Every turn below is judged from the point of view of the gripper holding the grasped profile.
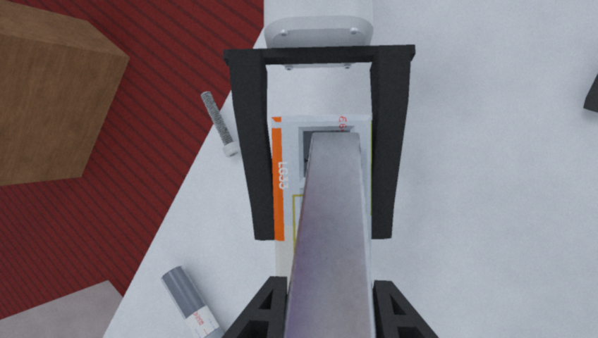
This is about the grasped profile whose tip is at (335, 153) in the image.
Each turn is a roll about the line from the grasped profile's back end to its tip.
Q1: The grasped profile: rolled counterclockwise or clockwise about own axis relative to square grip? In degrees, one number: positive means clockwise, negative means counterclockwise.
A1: -3

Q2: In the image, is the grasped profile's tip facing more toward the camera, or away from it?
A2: Away
